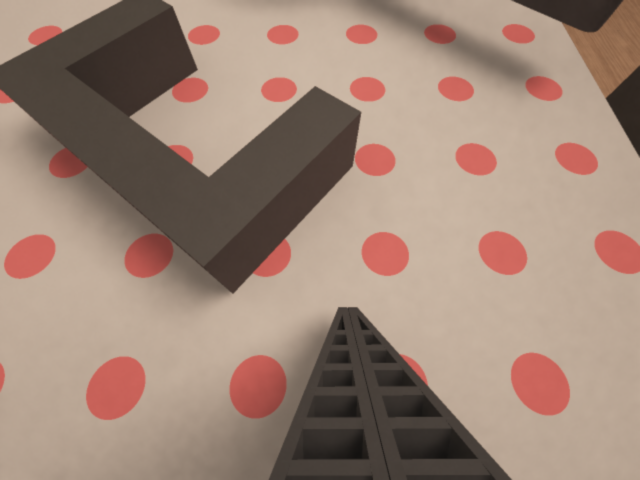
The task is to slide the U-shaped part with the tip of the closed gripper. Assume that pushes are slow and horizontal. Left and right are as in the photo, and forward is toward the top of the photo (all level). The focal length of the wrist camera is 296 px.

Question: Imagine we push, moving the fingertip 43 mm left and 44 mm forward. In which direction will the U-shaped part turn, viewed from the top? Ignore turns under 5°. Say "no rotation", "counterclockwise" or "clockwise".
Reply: no rotation
